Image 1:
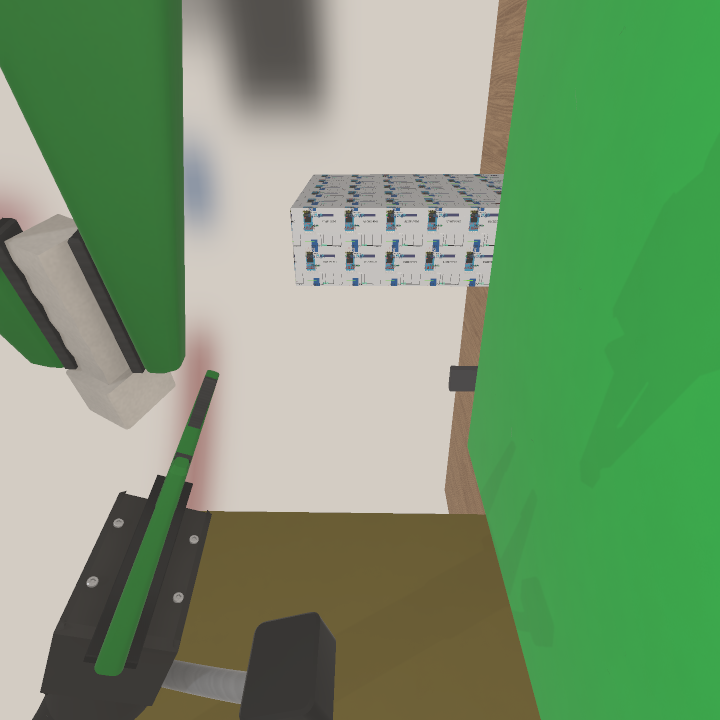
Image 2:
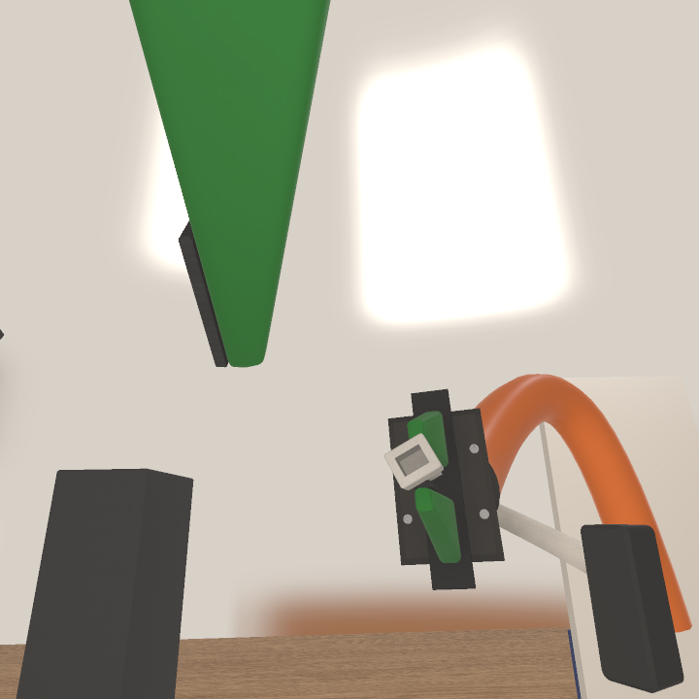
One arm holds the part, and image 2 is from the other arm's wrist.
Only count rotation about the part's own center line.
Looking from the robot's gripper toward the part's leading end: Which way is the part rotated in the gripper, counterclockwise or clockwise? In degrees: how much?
clockwise, 25 deg

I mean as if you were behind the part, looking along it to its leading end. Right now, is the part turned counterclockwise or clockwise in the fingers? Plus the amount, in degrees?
clockwise, 25 deg
